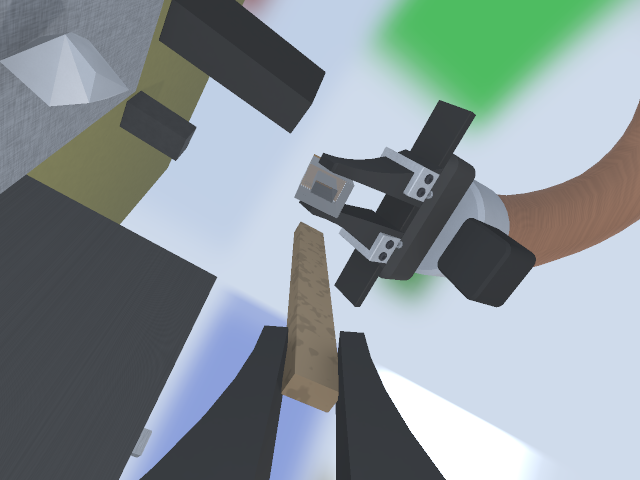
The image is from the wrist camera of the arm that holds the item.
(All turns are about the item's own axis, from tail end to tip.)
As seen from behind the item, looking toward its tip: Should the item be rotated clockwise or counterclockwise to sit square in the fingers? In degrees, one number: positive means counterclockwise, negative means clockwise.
26
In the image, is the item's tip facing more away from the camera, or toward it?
Away
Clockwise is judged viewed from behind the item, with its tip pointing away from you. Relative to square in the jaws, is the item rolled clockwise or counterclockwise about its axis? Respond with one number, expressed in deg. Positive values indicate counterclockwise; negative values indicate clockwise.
-26
